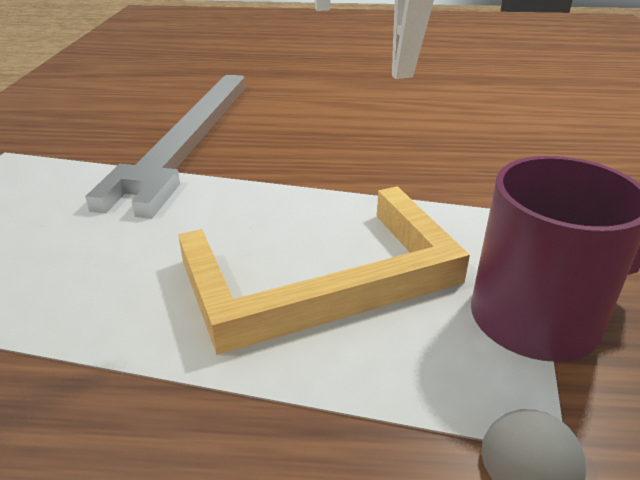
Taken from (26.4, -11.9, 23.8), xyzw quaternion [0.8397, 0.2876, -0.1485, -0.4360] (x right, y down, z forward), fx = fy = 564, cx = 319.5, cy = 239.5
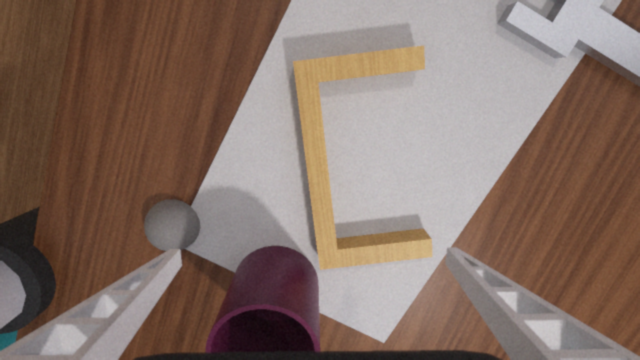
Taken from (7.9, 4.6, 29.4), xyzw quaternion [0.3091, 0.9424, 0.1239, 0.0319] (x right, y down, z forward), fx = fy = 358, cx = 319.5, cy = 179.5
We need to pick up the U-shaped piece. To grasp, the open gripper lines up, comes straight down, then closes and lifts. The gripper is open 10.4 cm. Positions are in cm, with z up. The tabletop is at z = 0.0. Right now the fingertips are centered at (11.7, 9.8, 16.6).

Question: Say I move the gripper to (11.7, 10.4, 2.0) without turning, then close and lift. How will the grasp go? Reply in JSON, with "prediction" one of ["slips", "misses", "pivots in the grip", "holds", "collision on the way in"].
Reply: {"prediction": "holds"}

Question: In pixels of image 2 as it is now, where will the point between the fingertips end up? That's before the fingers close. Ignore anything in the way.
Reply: (319, 177)

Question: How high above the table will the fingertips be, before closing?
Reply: 2.0 cm

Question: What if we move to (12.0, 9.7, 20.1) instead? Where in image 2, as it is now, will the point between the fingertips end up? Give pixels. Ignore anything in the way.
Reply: (304, 313)

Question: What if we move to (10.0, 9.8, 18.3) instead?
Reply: (355, 251)
